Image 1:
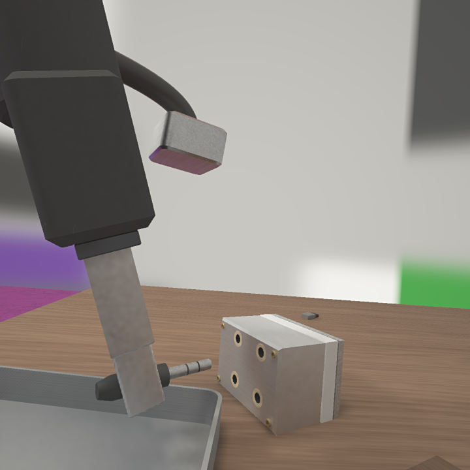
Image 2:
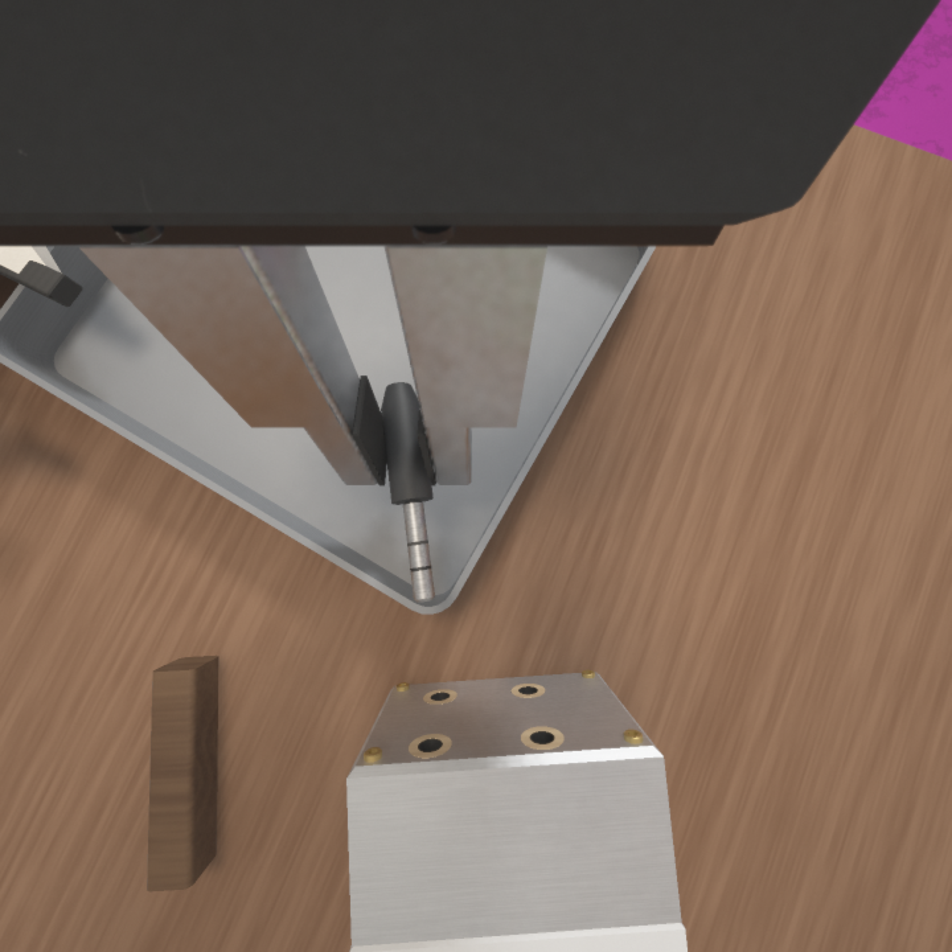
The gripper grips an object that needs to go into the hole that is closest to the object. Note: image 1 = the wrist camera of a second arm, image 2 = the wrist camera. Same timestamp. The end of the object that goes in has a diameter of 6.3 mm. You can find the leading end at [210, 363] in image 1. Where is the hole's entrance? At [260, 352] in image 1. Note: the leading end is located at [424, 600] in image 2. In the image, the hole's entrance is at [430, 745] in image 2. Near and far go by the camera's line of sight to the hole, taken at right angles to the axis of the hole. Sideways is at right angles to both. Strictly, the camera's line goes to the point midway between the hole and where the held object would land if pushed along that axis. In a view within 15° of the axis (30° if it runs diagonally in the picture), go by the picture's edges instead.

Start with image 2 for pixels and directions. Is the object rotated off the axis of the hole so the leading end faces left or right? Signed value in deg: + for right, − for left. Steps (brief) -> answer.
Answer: Leading end at [424, 600]
50 mm back along its center line: [405, 438]
If it were straight, that would be at [416, 435]
The difference has a component of 11.5 px left
At about 3.23 px/mm, that's 11.5 / 3.23 = 3.6 mm
Its tail end leans asin(3.6 / 50) = 4° that way, so its leading end points right
Answer: +4
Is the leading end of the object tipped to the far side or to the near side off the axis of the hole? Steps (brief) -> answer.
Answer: Leading end at [424, 600]
50 mm back along its center line: [405, 438]
If it were straight, that would be at [416, 435]
The difference has a component of 2.3 px to the far side
At about 0.67 px/mm, that's 2.3 / 0.67 = 3.4 mm
Its tail end leans asin(3.4 / 50) = 4° that way, so its leading end points to the near side
Answer: Near side
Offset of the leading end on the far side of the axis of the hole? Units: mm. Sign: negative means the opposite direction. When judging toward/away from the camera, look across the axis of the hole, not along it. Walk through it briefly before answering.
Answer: Image 2: leading end at [424, 600], hole at [430, 745]
Image 1: leading end at [210, 363], hole at [260, 352]
Let g be the gap along the axis, d the offset away from image 2's camera, and s the offset to the right in image 2
s ≈ 0.6 mm
In image 2 it looks 35.9 mm out along the axis: 0.89 g + 0.45 d = 35.9
In image 1 it looks 2.8 mm across the axis (down is positive): 0.97 d - 0.25 s = 2.8
Solving: g = 38.8 mm, d = 3.0 mm
Answer: +3.0
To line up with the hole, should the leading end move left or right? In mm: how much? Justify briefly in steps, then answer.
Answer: Leading end at [424, 600], hole at [430, 745]
Gap along the axis ≈ 38.8 mm
Pushed straight in, it lands at [432, 739]
Its miss has a component of 2.1 px right
Scale that way ≈ 3.59 px/mm
Offset = 2.1 / 3.59 = 0.6 mm
Answer: Left, 0.6 mm
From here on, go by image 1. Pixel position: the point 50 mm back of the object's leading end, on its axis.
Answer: [130, 383]
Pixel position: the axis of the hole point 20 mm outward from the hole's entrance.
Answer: [236, 355]
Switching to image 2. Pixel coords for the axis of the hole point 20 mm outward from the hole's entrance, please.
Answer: [426, 670]
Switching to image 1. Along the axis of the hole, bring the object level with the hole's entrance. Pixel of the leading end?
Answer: [260, 356]
